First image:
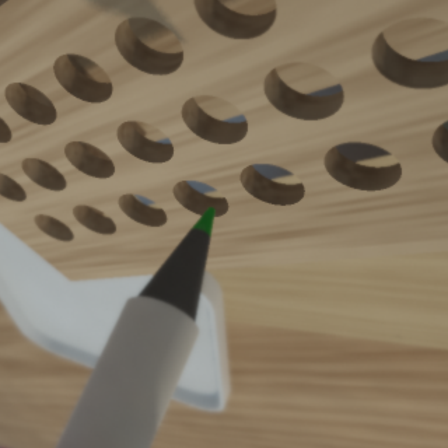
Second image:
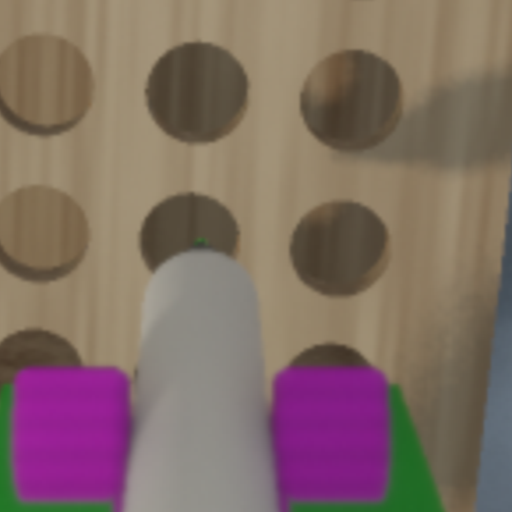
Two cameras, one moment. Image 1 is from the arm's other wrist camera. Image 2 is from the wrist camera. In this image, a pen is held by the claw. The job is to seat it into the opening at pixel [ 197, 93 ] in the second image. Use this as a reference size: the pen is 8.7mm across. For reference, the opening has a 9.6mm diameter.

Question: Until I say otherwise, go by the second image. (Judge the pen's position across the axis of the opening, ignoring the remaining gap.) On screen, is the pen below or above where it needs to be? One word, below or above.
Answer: below
